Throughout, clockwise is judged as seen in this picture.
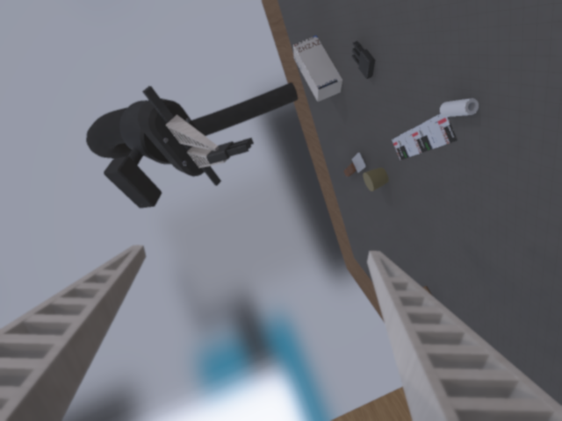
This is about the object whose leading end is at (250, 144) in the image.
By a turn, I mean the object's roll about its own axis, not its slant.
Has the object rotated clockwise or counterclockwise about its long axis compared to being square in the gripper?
clockwise

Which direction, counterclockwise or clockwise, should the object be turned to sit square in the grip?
counterclockwise
